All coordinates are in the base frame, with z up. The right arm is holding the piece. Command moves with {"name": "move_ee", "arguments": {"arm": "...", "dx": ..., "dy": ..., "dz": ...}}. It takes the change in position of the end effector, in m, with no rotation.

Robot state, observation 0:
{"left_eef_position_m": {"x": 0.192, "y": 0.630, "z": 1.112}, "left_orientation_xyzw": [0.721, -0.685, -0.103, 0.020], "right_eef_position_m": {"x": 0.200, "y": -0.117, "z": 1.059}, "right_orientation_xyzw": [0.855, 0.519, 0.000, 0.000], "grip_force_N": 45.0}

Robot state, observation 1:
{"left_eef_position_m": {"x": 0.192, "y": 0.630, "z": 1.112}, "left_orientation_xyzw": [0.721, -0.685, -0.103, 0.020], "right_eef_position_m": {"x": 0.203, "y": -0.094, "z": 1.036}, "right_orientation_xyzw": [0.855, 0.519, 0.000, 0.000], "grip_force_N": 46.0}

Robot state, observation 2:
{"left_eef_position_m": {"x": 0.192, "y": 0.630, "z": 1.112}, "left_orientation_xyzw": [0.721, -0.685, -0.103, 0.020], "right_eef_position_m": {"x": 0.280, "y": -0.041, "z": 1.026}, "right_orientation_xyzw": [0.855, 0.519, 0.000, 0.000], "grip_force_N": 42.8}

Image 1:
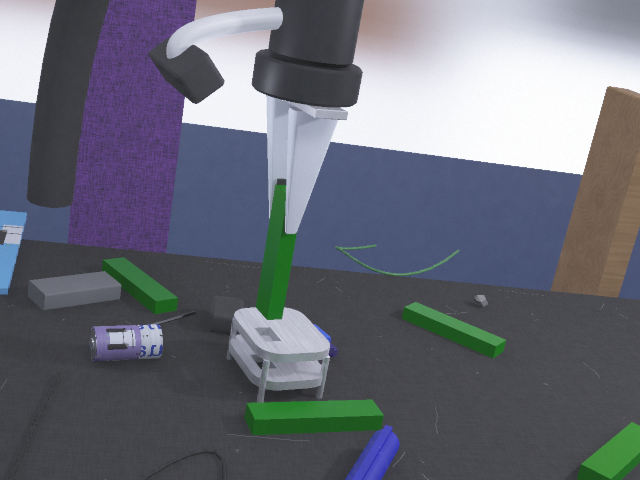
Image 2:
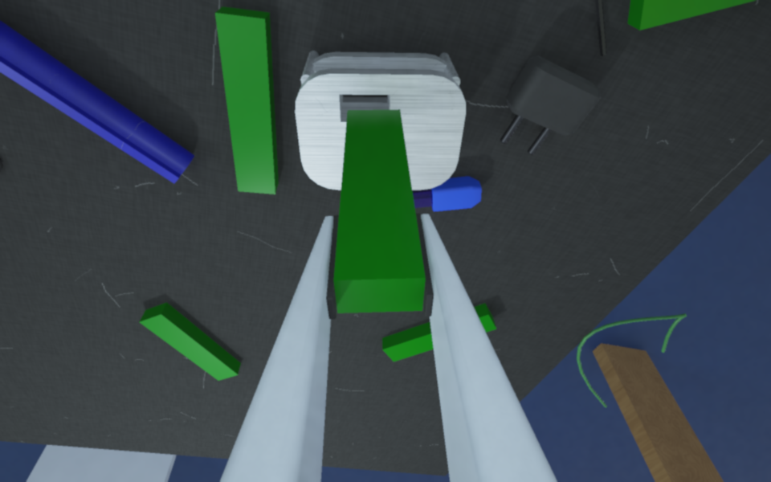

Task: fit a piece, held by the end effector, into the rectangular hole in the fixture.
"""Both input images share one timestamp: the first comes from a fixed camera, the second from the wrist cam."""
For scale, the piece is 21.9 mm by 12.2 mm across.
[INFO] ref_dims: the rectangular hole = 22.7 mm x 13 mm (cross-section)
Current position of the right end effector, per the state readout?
{"x": 0.280, "y": -0.041, "z": 1.026}
